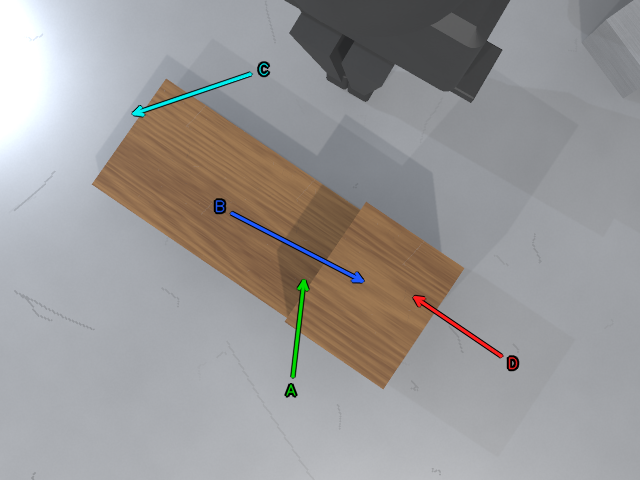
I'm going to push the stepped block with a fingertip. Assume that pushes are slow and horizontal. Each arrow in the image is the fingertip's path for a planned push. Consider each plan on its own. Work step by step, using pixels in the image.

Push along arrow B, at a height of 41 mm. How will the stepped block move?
Center of mass: [307, 252]
Path: [231, 213] to [361, 280]
Looking along the push, its line passes 1 mm right of the center of mass.
That leaves almost no lever to turn it.
Answer: It slides along with almost no turn.

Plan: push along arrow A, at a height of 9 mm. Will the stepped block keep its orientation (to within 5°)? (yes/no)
Center of mass: [307, 252]
Path: [292, 376] to [303, 281]
The line of the push goes through the center of mass.
That leaves almost no lever to turn it.
Answer: yes
